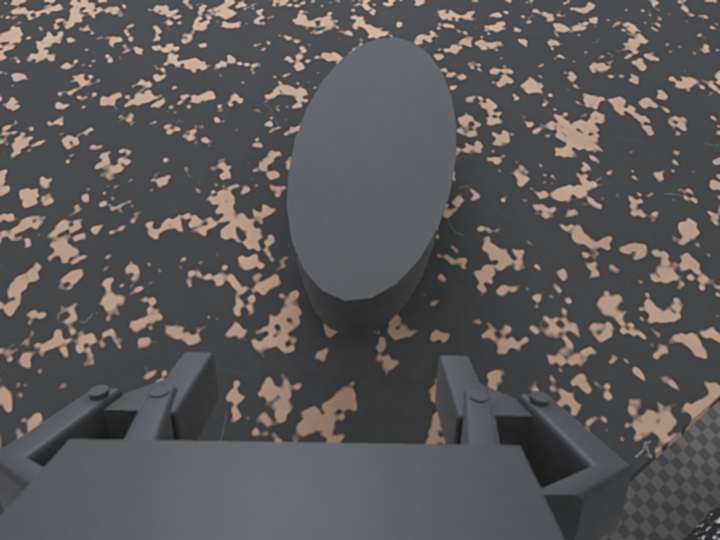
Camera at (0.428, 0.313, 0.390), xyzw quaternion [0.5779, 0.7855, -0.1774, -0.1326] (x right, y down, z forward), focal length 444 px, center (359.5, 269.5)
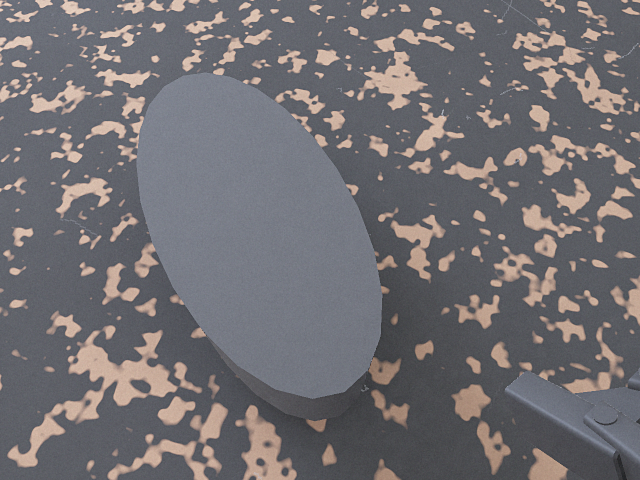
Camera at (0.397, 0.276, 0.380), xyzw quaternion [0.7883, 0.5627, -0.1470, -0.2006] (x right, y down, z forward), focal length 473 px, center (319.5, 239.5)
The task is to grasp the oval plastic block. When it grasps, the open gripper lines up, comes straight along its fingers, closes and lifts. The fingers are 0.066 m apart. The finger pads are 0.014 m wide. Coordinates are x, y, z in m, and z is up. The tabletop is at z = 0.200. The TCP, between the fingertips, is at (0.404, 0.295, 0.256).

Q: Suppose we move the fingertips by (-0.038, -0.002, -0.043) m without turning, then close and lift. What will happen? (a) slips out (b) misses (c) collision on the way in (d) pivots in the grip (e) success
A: a

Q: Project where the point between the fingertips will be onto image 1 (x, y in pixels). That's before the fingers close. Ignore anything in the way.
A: (359, 311)

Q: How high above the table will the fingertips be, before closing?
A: 0.012 m

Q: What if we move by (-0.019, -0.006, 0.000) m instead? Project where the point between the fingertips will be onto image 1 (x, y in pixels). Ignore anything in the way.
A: (328, 316)

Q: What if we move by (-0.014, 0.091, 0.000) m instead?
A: (640, 426)

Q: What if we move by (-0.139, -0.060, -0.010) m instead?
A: (303, 59)

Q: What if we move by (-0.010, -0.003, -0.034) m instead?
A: (332, 370)

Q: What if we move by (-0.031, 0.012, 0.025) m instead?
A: (396, 265)

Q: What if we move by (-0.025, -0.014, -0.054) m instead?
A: (323, 340)
